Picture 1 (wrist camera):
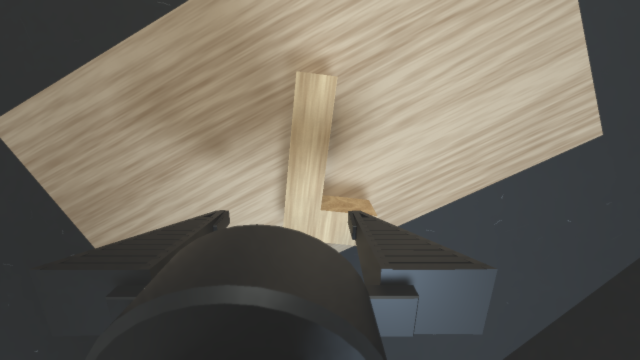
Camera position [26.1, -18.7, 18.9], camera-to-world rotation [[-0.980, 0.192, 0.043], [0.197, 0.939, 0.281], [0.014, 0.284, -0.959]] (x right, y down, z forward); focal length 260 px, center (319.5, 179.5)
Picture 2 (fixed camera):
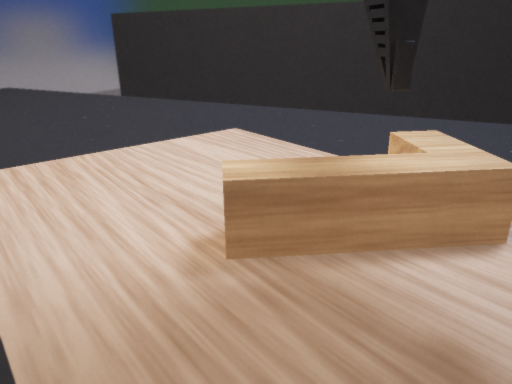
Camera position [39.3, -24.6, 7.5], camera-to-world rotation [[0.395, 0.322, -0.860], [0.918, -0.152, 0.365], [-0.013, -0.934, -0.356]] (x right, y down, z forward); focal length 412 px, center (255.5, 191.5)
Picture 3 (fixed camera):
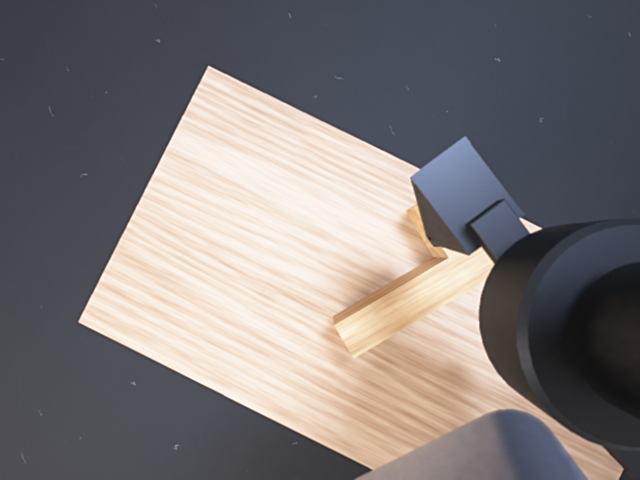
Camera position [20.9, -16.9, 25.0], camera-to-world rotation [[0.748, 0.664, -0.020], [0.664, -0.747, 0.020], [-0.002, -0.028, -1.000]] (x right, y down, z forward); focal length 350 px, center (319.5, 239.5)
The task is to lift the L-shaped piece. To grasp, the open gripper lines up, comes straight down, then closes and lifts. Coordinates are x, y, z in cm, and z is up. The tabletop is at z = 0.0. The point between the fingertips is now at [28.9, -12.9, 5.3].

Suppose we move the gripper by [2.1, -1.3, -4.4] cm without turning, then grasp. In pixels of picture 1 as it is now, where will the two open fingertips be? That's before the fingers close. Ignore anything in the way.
[216, 180] and [309, 180]

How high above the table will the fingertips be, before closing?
0.9 cm

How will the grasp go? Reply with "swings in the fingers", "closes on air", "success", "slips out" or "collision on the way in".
collision on the way in

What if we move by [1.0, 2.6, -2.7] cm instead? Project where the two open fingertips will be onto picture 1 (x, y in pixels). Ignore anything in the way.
[239, 236] and [335, 236]

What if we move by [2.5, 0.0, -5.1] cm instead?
[219, 194] and [307, 195]

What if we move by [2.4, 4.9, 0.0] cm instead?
[216, 294] and [323, 294]

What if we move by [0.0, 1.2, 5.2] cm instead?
[196, 299] and [368, 299]
